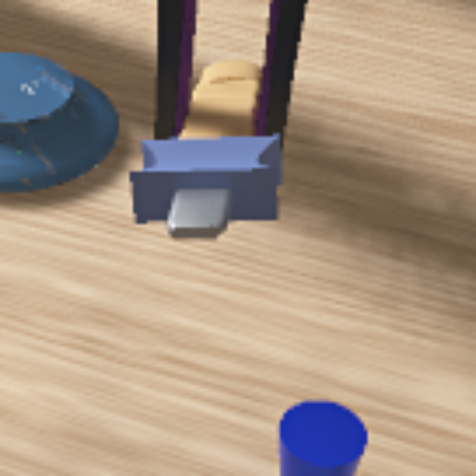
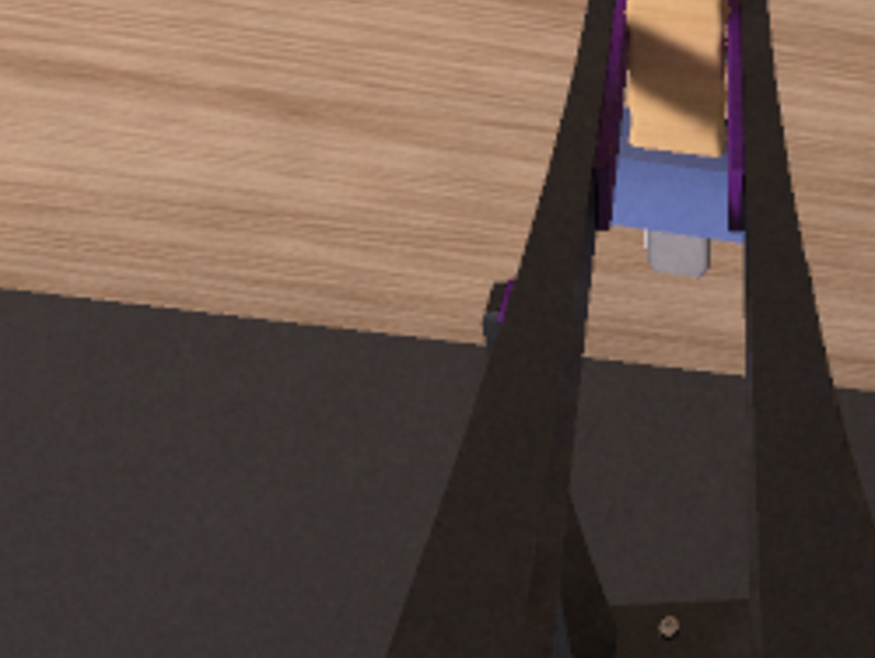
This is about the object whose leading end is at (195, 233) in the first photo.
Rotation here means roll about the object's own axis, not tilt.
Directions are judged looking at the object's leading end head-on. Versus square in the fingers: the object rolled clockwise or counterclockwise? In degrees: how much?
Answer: 9 deg counterclockwise
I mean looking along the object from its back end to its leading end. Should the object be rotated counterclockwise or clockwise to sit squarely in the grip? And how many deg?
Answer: 9 deg counterclockwise
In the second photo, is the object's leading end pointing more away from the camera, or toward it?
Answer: Away
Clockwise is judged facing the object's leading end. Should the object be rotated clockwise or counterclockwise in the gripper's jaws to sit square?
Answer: Clockwise
